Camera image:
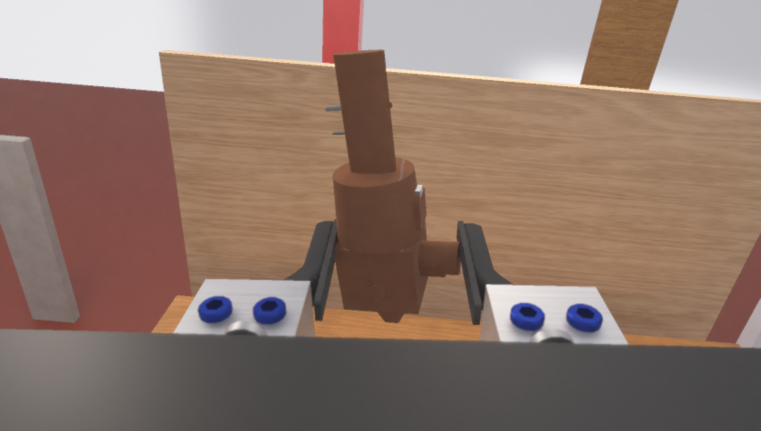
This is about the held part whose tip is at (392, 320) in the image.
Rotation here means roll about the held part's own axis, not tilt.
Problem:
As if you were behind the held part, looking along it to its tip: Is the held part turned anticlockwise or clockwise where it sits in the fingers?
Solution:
clockwise
